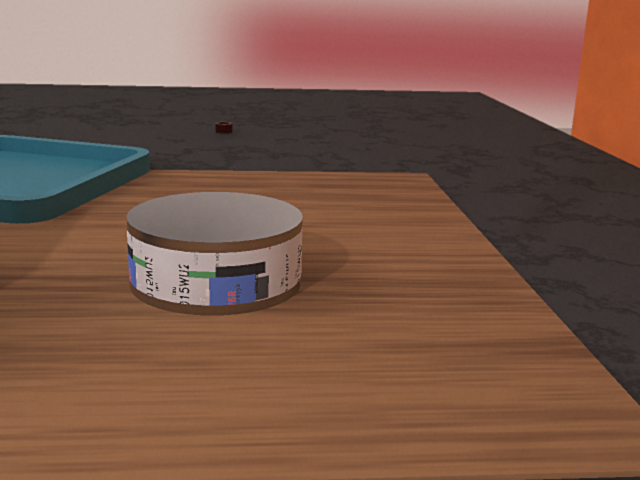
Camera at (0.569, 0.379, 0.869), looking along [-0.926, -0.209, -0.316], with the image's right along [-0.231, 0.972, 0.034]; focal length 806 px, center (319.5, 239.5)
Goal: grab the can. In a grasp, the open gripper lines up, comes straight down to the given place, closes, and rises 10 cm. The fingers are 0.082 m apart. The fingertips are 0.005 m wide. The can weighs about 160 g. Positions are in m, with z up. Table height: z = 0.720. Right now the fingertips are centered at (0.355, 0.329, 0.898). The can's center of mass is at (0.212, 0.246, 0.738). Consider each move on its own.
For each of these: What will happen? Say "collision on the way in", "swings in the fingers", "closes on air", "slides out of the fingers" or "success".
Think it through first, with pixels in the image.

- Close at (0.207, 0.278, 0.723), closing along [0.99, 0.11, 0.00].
Open fingertips: (264, 310) and (292, 252)
Their height above the table: 0.003 m
Way in: clear.
The fingers overlap it by 0.032 m from their tips.
They meet a corner or a slope.
That's too steep for friction to hold.
Answer: slides out of the fingers

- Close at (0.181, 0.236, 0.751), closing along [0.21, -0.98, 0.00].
Open fingertips: (141, 202) and (296, 208)
Their height above the table: 0.031 m
Way in: clear.
The fingers overlap it by 0.004 m from their tips.
They meet a corner or a slope.
That's too steep for friction to hold.
Answer: slides out of the fingers
